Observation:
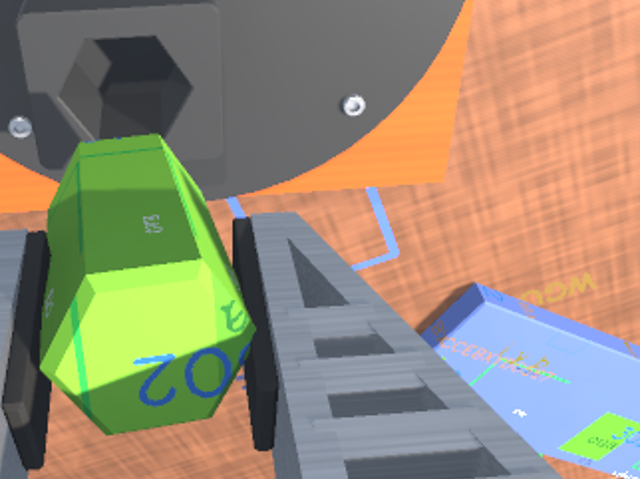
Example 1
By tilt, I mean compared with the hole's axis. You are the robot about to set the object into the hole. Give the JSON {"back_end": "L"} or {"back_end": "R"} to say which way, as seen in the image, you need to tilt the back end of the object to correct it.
{"back_end": "L"}

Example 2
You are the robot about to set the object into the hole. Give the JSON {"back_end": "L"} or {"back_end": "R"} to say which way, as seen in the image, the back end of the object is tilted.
{"back_end": "R"}

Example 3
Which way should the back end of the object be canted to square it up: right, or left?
It should be canted left.

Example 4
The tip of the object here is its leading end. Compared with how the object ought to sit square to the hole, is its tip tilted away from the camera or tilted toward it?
Away from the camera

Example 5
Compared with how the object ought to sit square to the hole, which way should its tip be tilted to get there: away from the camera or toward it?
Toward it

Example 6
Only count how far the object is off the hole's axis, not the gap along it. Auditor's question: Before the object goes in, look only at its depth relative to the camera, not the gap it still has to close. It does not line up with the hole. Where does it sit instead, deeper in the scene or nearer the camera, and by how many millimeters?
Deeper in the scene, 4.6 mm

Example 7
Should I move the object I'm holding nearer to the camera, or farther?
I should move it nearer.

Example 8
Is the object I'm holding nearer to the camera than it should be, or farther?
It's farther than it should be.
